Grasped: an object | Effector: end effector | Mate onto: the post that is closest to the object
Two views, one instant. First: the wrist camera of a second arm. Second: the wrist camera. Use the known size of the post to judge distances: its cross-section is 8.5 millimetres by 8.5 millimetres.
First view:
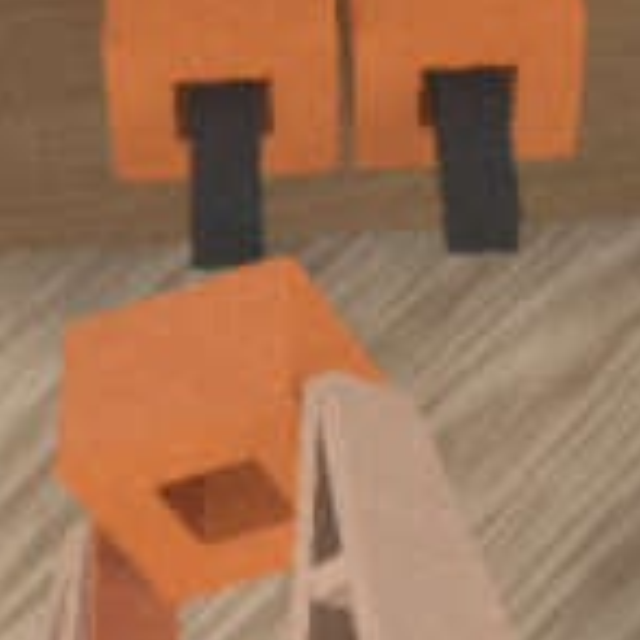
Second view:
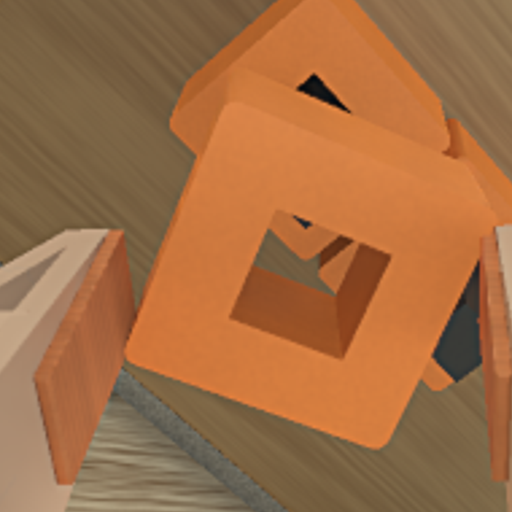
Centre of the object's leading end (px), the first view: (231, 359)
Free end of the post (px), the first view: (227, 247)
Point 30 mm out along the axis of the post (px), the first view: (234, 497)
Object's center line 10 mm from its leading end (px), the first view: (230, 439)
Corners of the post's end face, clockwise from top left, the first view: (189, 228), (263, 224), (265, 266), (192, 270)
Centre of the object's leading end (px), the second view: (306, 230)
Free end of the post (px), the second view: (307, 184)
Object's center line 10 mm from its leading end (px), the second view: (308, 260)
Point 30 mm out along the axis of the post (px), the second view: (299, 296)
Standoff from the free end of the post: 14 mm
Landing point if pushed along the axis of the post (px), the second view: (309, 183)
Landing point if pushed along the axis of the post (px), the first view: (228, 246)
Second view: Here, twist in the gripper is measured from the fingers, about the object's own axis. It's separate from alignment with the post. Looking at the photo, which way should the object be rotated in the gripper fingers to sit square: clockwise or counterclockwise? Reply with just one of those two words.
counterclockwise
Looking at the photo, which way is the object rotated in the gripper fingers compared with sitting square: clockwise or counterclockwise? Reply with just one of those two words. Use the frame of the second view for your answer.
clockwise
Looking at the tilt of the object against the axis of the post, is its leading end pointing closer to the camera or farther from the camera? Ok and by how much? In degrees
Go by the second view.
6° farther
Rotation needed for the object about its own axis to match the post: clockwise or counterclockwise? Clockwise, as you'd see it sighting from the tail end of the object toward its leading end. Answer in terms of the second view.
Clockwise
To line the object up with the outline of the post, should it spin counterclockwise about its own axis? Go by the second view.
No
